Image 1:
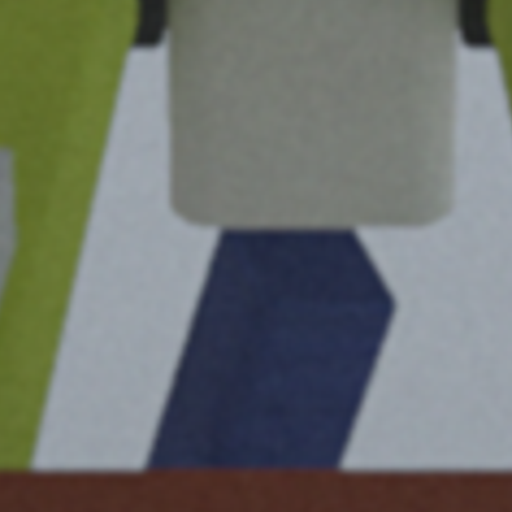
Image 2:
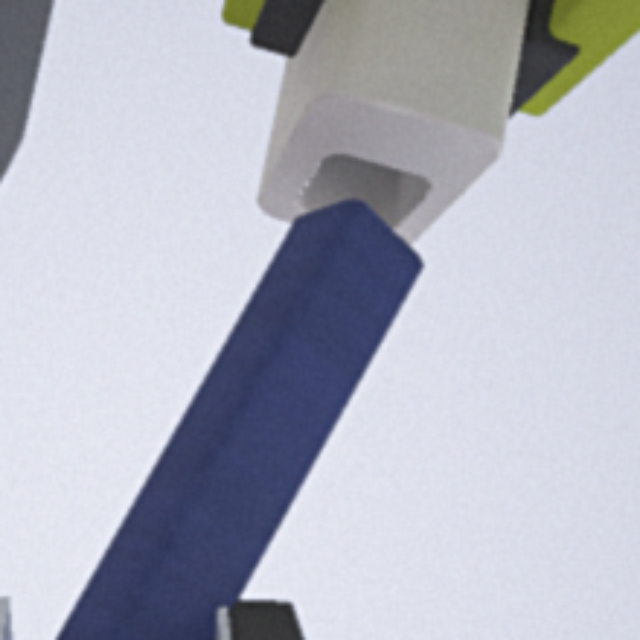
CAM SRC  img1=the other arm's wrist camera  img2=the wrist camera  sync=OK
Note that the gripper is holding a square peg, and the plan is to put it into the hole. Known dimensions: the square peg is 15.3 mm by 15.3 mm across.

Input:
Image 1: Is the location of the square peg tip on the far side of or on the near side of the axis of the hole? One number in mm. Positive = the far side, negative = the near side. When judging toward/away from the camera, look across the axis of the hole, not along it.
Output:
-5.6
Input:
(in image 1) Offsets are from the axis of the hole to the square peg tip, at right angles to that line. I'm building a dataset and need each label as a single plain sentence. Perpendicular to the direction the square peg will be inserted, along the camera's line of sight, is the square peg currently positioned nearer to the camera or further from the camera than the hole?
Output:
It is positioned nearer to the camera.
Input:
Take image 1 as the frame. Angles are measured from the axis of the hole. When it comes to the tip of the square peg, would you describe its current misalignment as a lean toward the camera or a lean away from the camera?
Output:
Toward
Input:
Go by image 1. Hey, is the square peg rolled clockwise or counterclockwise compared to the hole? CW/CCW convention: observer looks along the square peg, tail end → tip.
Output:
Clockwise
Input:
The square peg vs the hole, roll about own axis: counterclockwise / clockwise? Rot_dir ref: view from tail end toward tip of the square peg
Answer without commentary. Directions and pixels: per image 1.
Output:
Clockwise
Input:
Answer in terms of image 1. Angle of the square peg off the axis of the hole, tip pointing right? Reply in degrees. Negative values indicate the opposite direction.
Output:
17
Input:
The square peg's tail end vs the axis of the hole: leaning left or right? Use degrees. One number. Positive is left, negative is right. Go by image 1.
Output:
17
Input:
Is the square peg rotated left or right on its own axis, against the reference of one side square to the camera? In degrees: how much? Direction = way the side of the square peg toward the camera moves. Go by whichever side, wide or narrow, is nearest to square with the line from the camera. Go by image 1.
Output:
Right, 31 deg
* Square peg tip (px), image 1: [310, 256]
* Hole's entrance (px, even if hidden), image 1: [317, 137]
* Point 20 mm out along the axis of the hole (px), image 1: [317, 320]
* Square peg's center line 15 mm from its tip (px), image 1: [268, 382]
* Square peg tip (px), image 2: [359, 238]
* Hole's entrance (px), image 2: [361, 196]
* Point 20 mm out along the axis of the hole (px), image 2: [336, 323]
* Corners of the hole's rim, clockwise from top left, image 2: [329, 151], [437, 182], [389, 235], [292, 208]
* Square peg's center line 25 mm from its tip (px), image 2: [273, 392]
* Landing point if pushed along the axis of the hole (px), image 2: [372, 174]
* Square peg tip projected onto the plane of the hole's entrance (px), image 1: [310, 162]
